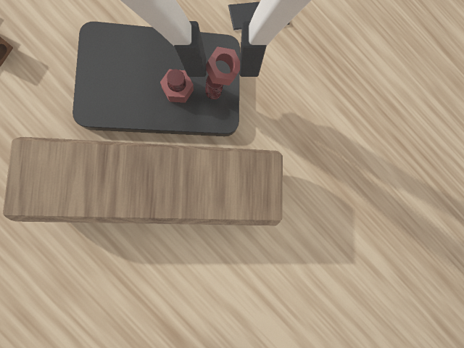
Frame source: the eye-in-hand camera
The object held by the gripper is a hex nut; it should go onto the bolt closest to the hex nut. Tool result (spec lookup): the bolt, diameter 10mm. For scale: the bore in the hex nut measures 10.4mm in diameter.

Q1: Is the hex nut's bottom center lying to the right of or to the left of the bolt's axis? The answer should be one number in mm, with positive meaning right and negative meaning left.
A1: 2
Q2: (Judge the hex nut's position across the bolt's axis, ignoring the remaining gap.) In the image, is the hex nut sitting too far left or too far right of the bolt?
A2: Right
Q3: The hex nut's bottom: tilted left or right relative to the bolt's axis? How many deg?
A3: Left, 10.4°
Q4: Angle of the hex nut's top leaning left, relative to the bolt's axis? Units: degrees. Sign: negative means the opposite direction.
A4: -10.4
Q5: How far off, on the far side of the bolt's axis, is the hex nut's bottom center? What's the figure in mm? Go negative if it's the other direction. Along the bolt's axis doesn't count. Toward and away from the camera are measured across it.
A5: 5
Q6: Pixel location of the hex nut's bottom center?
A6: (221, 70)
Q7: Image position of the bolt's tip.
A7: (215, 80)
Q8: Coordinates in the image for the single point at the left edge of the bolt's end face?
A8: (206, 78)
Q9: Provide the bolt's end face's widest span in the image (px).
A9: 17 px
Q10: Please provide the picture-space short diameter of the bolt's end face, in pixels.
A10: 16 px
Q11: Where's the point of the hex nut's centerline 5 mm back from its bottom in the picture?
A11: (223, 66)
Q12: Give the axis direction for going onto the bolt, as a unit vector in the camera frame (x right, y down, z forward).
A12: [-0.13, 0.10, 0.99]
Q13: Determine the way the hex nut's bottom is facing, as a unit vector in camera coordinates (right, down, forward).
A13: [-0.30, 0.01, 0.95]
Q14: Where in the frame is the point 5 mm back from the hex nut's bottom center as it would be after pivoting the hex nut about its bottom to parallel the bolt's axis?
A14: (222, 65)
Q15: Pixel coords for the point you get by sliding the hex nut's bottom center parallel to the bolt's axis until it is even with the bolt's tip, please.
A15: (220, 72)
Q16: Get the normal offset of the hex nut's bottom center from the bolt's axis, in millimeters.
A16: 6 mm
